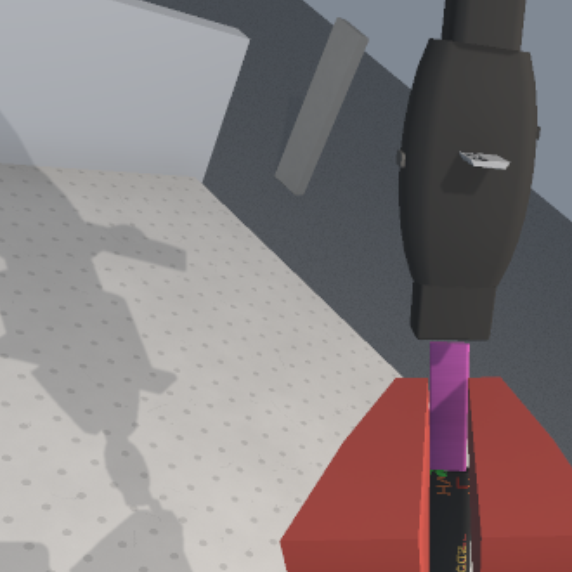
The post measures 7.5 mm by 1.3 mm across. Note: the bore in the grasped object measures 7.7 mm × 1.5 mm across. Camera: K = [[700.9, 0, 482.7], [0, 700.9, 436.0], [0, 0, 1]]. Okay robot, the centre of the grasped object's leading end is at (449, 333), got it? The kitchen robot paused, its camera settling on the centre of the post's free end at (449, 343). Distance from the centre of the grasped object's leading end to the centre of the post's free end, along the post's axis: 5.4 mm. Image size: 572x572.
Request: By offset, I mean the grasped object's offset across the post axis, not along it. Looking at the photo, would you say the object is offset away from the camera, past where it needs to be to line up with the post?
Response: No

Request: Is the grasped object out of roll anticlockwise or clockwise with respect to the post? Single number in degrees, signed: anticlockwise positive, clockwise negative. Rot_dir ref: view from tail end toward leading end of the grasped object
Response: 19

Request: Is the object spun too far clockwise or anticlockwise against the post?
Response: anticlockwise

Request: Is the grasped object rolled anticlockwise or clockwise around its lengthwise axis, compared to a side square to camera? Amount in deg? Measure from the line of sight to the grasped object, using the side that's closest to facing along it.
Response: 16° anticlockwise

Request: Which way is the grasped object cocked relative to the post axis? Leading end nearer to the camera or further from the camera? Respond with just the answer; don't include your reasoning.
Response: Further

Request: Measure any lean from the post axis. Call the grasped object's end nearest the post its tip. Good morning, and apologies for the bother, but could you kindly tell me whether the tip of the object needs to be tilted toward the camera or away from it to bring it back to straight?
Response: Toward

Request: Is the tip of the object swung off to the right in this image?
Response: No.

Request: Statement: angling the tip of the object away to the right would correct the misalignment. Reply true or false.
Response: true
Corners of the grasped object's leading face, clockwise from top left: (409, 326), (479, 327), (490, 341), (416, 340)
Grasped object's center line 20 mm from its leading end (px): (462, 212)
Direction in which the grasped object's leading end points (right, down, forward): [-0.12, 0.87, 0.48]
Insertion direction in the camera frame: [-0.04, 0.90, 0.43]
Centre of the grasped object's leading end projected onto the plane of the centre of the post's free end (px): (448, 363)
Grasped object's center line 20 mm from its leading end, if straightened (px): (451, 210)
